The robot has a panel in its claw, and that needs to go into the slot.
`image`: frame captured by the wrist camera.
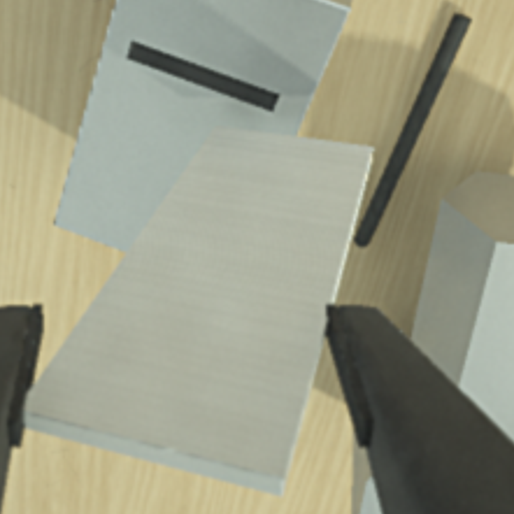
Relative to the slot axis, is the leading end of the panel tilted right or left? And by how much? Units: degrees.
Right, 7 degrees

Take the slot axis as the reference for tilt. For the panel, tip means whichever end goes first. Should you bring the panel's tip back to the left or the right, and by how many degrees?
The left, 7°

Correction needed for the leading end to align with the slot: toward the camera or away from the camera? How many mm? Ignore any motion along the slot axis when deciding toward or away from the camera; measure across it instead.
Toward, 4.6 mm

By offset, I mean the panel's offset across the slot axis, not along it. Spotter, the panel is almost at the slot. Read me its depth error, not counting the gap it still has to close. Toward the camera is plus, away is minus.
-4.6 mm

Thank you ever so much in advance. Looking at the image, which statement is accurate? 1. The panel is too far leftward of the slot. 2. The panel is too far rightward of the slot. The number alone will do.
2

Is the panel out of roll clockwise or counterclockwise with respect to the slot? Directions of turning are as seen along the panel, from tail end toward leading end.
Counterclockwise

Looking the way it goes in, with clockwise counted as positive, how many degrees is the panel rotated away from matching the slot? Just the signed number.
-17

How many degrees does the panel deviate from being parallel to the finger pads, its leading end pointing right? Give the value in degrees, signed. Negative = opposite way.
+19

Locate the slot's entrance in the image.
(202, 76)

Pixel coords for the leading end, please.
(292, 141)

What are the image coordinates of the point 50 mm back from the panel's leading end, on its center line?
(232, 265)

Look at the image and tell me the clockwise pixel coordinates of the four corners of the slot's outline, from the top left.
(131, 40), (280, 94), (272, 112), (125, 58)

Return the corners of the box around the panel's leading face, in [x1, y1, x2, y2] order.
[215, 124, 373, 159]

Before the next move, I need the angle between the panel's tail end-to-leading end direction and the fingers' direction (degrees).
19 degrees

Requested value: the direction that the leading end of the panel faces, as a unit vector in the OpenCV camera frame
[0.33, -0.43, 0.84]

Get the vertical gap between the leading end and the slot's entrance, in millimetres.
9.6 mm

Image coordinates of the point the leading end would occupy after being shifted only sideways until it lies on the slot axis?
(194, 92)

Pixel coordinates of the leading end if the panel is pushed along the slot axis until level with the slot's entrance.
(295, 123)
